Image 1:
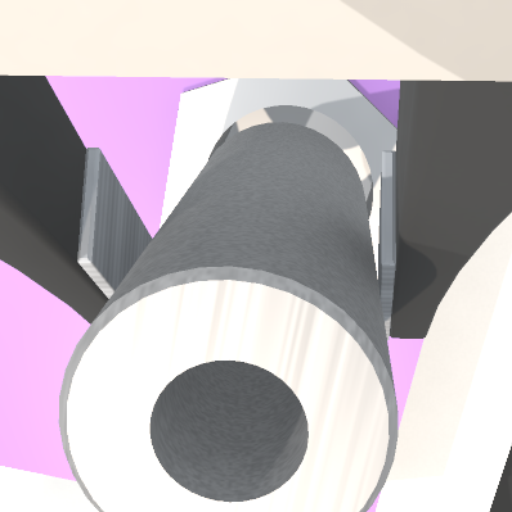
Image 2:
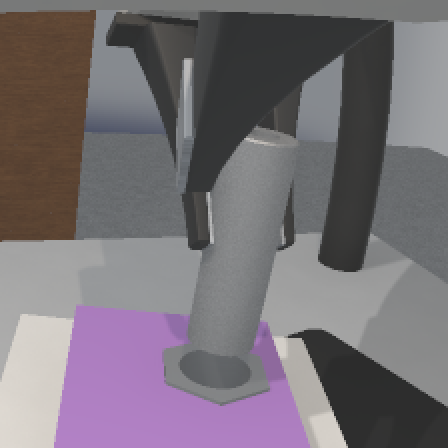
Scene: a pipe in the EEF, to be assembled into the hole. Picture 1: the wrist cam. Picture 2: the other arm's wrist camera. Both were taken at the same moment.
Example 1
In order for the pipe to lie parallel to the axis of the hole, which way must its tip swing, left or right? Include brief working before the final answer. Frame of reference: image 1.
Tip at (281, 208)
50 mm back along its center line: (261, 294)
If it were straight, that would be at (247, 295)
The difference has a component of 14.0 px right
At about 8.0 px/mm, that's 14.0 / 8.0 = 1.8 mm
Its tail end leans asin(1.8 / 50) = 2° that way, so its tip points left
Final answer: right
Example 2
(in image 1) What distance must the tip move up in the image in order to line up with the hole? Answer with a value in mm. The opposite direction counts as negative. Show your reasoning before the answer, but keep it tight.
Tip at (281, 208), hole at (288, 192)
Gap along the axis ≈ 15.1 mm
Pushed straight in, it lands at (288, 191)
Its miss has a component of 1.4 px up in the image
Scale that way ≈ 5.29 px/mm
Offset = 1.4 / 5.29 = 0.3 mm
Final answer: -0.3
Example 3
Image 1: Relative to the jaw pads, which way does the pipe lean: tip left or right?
left
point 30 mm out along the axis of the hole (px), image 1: (274, 230)
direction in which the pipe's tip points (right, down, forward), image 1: [-0.05, -0.39, 0.92]
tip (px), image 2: (220, 338)
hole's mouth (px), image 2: (215, 368)
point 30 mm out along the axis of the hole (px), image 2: (226, 308)
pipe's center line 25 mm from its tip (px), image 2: (231, 286)
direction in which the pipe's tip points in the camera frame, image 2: [-0.15, 0.93, 0.34]
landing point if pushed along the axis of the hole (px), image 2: (215, 368)
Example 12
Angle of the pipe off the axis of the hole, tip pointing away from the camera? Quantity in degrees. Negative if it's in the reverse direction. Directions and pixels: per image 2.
-1
